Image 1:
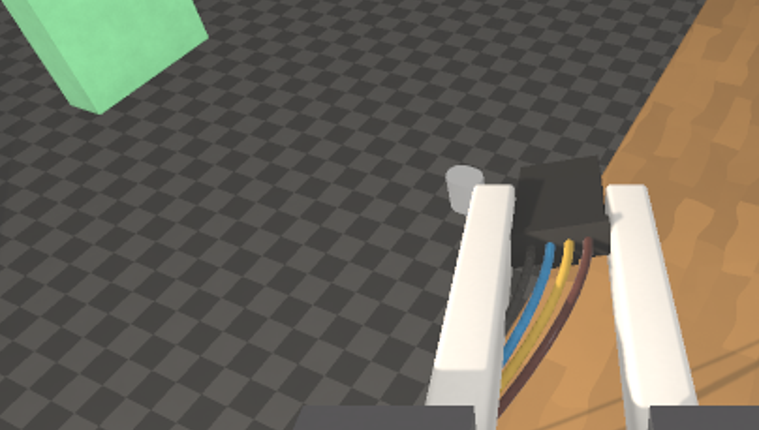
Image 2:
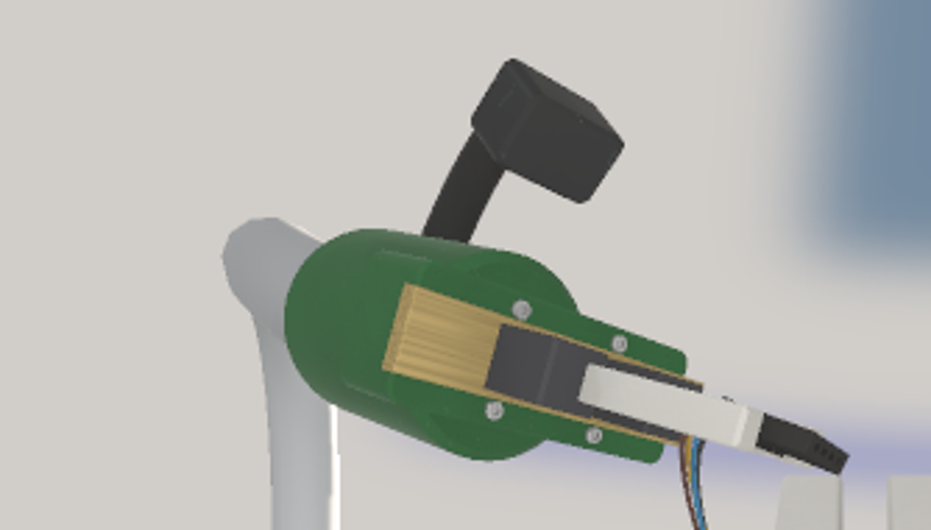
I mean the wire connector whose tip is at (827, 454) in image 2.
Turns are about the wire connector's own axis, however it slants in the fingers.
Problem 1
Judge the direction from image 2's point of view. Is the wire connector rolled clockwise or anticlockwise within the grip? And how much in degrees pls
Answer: 10° clockwise
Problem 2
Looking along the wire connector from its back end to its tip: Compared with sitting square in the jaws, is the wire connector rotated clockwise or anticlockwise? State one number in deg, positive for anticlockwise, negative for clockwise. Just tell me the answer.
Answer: +10
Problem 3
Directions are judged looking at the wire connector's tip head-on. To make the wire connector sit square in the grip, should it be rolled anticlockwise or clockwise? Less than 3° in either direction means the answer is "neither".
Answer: anticlockwise
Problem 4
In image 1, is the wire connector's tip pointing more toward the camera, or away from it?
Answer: away
